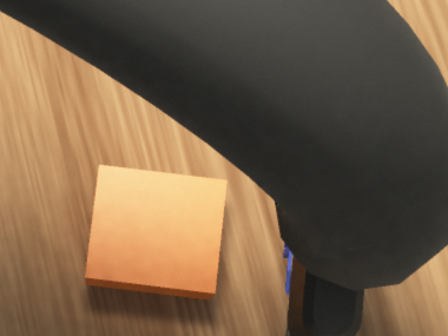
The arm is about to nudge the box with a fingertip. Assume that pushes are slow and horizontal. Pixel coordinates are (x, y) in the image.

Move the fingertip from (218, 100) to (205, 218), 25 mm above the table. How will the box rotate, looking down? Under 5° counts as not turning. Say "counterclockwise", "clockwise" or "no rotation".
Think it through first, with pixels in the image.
In the image, it goes mostly down.
The center of mass is at (155, 233).
The push's line passes right of the center of mass.
Pushing down, right of the center of mass, turns it clockwise.
Answer: clockwise
